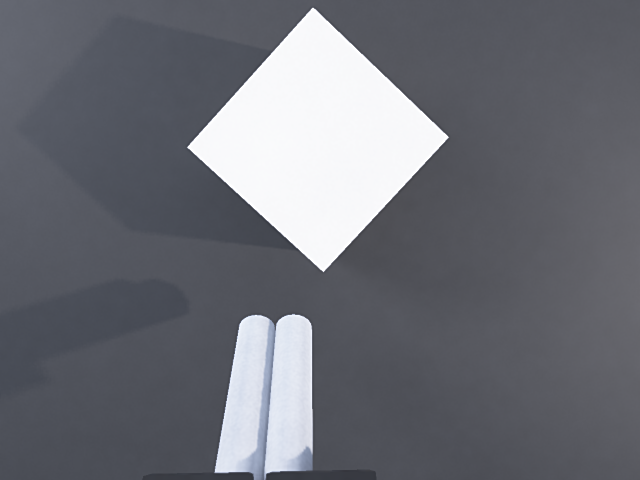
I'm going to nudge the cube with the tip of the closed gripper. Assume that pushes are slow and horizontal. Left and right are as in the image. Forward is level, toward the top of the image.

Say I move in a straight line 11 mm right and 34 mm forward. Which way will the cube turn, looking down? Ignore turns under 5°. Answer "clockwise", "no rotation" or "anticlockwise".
anticlockwise

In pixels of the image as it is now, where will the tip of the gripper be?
(321, 194)

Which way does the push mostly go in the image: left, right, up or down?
up

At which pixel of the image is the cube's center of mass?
(317, 151)

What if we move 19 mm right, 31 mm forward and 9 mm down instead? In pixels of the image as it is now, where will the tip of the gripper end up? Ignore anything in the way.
(350, 205)

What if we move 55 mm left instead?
(59, 327)

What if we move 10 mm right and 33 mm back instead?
(316, 450)

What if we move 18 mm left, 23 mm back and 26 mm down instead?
(223, 380)
